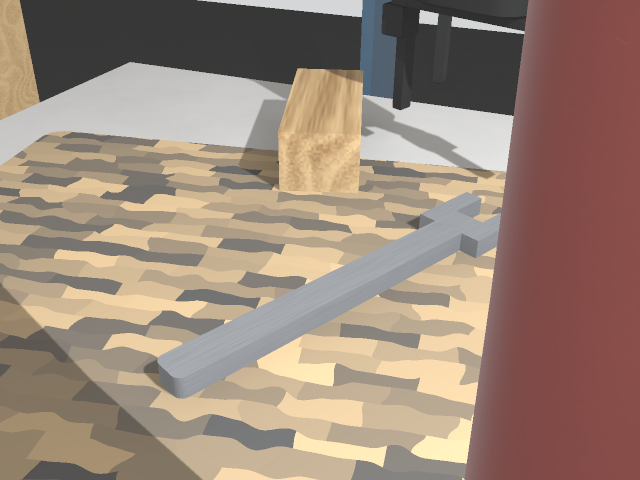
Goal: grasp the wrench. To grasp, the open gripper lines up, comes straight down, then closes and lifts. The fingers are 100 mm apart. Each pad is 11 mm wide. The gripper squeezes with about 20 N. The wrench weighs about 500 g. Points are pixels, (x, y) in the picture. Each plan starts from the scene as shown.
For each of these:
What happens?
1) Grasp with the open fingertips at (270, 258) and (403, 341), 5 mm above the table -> It's held firmly, and lifts cleanly.
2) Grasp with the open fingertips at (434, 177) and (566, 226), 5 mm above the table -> The fingers miss it, and close on air.
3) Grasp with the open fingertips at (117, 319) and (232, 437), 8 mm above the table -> It swings in the fingers, since they grip too far from its center of mass.
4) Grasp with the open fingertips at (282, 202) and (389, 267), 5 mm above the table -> A finger hits the wrench on the way in.
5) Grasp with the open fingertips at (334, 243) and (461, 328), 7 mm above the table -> It's held firmly, and lifts cleanly.
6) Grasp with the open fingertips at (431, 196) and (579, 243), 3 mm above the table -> It swings in the fingers, since they grip too far from its center of mass.
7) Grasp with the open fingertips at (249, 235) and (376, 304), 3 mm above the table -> It swings in the fingers, since they grip too far from its center of mass.
